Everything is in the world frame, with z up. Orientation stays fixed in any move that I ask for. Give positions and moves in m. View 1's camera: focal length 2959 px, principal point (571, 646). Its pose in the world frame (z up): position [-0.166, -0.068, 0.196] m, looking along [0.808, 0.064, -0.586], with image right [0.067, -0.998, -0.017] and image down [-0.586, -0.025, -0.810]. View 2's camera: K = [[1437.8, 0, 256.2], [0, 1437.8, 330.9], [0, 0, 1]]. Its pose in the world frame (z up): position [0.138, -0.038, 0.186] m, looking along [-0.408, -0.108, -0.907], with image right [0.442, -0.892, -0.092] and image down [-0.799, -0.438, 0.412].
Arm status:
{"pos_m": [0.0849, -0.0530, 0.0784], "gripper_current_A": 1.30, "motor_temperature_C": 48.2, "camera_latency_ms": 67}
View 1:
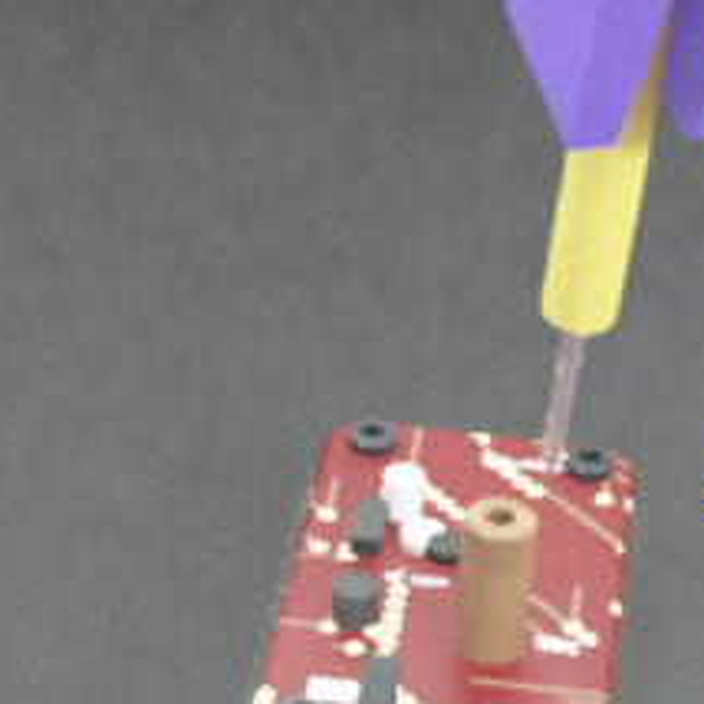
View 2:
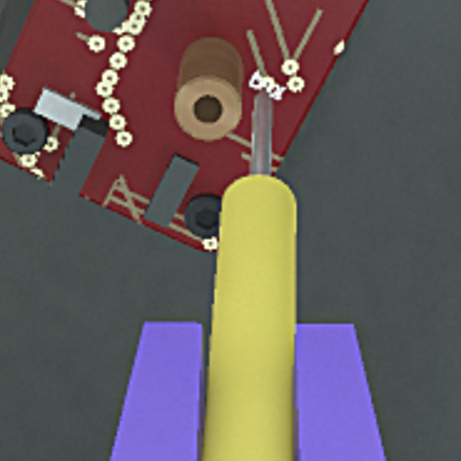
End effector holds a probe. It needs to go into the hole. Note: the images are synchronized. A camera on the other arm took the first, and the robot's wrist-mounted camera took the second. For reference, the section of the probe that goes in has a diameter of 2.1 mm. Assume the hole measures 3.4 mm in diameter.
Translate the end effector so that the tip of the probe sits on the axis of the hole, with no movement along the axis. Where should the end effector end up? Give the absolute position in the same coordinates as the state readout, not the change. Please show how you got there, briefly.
Now at [0.0849, -0.0530, 0.0784]
Move by [-0.0057, 0.0043, 0.0005]
x: 0.0849 - 0.0057 = 0.0792
y: -0.0530 + 0.0043 = -0.0487
z: 0.0784 + 0.0005 = 0.0789
Answer: [0.0792, -0.0487, 0.0789]

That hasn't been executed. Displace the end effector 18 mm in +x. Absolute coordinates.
[0.1029, -0.0530, 0.0784]
